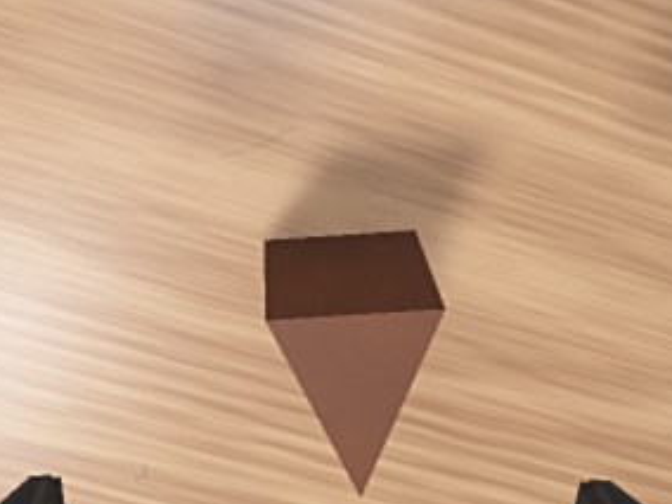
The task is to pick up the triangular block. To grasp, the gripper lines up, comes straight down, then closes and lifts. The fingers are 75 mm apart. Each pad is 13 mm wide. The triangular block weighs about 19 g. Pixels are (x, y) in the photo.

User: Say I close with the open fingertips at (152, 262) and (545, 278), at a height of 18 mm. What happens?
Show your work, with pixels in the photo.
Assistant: Way in: clear.
The fingers overlap it by 14 mm from their tips.
Width at the pads: 31 mm
Once gripped, the pads press on it head-on.
Weight: about 19 g
Center of mass: (348, 333), 13 mm horizontally from the middle of where it's gripped
The pads can hold that.
Answer: It's held firmly, and lifts cleanly.
